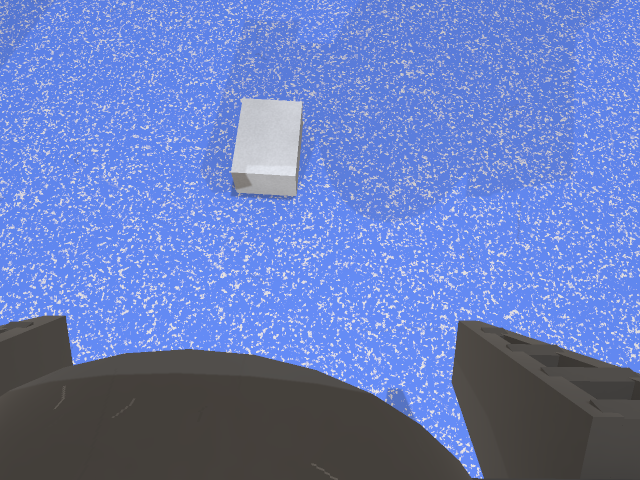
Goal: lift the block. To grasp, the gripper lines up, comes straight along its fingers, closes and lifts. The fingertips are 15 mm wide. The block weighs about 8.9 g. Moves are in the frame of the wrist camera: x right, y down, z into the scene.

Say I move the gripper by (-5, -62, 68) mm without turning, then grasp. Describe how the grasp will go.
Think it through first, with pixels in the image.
Open fingertips: (158, 130) and (385, 135)
Their height above the table: 12 mm
Way in: clear.
The fingers overlap it by 9 mm from their tips.
Width at the pads: 22 mm
Once gripped, the pads press on it head-on.
Weight: about 8.9 g
Center of mass: (269, 147)
The pads can hold that.
Answer: It's held firmly, and lifts cleanly.

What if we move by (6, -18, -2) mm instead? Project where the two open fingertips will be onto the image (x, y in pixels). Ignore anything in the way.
(94, 264) and (484, 270)

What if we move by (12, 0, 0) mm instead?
(128, 347) and (512, 352)

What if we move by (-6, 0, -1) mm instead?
(38, 349) and (428, 353)

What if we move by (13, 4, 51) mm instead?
(196, 321) and (449, 324)

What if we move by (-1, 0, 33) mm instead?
(130, 320) and (417, 323)

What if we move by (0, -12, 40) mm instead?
(143, 277) and (415, 280)

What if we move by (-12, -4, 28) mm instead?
(82, 309) and (382, 313)
